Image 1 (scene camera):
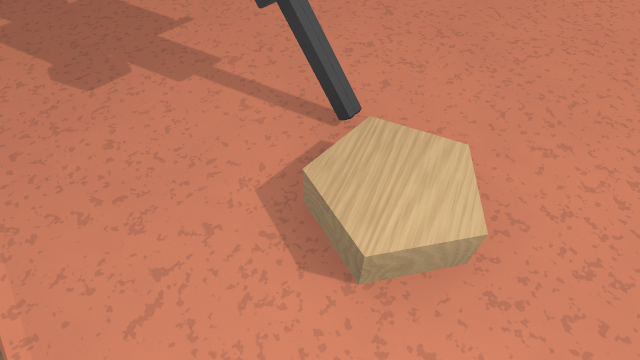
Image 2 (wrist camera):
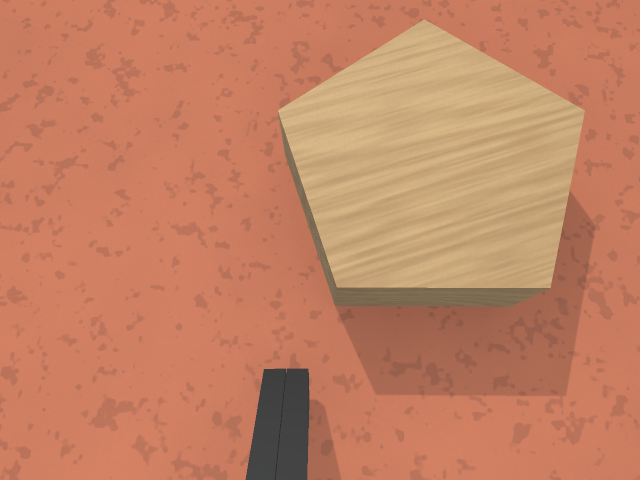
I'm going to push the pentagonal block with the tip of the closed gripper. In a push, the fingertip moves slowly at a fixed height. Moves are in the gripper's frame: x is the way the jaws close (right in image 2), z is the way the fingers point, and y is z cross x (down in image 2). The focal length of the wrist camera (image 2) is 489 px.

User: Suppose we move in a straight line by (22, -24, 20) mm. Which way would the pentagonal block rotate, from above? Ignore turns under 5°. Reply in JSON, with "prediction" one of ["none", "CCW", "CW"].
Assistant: {"prediction": "none"}
